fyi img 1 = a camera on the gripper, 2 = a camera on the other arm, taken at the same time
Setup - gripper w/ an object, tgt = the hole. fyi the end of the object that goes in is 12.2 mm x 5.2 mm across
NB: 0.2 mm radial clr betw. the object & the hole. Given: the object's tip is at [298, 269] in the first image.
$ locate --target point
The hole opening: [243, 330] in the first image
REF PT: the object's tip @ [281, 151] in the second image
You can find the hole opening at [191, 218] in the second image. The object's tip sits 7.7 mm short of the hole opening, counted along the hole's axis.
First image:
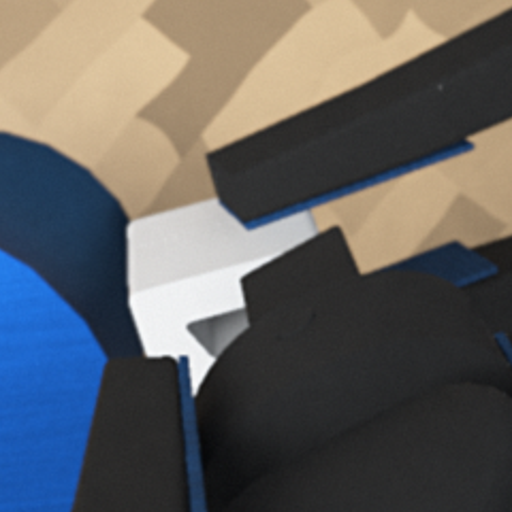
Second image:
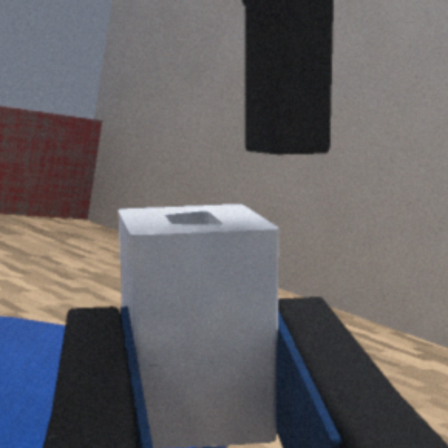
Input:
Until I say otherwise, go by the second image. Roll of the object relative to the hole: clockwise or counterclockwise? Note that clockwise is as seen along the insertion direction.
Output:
counterclockwise

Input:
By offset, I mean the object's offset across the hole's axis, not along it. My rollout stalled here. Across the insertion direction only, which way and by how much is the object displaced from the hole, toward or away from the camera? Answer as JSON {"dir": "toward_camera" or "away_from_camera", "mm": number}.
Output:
{"dir": "toward_camera", "mm": 6.1}

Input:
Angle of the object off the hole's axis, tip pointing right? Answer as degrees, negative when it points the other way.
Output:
0

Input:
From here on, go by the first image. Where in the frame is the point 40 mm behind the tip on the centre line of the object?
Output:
[357, 450]

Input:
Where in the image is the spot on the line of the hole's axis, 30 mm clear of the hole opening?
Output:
[269, 458]

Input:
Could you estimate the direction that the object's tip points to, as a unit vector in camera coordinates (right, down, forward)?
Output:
[-0.12, -0.46, 0.88]

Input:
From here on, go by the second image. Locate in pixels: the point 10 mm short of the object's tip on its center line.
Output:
[282, 53]

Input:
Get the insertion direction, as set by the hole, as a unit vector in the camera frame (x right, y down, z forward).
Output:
[0.03, 0.96, 0.28]

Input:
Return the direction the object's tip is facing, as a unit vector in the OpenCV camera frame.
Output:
[0.03, 0.96, 0.28]

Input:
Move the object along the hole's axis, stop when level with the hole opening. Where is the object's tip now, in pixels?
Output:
[280, 224]

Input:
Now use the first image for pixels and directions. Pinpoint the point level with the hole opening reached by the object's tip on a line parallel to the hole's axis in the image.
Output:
[290, 243]

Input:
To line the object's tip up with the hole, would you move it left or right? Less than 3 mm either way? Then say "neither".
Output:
left

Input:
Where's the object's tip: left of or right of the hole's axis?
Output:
right
